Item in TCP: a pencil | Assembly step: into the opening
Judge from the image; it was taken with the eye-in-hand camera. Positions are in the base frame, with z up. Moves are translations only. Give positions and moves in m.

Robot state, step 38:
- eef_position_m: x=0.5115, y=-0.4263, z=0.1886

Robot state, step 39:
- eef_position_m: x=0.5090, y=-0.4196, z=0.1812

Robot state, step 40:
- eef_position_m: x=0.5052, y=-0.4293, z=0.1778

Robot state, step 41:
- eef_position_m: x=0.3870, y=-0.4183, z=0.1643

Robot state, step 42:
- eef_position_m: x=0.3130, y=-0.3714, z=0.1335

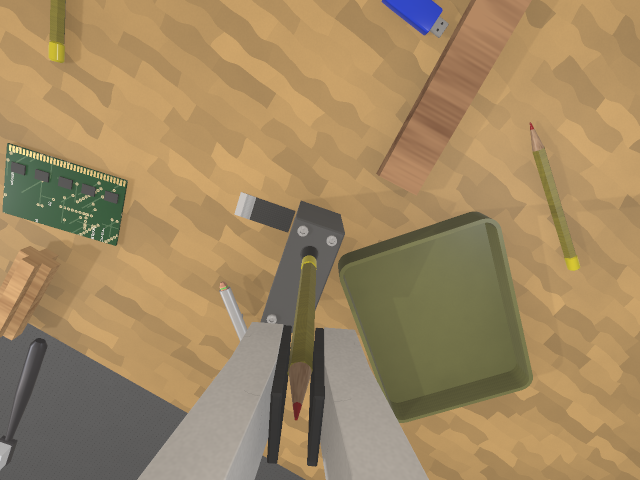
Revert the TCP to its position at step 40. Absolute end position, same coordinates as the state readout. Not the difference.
x=0.5052, y=-0.4293, z=0.1778
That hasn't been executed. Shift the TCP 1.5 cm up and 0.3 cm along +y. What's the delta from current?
x=0.0000, y=0.0030, z=0.0150
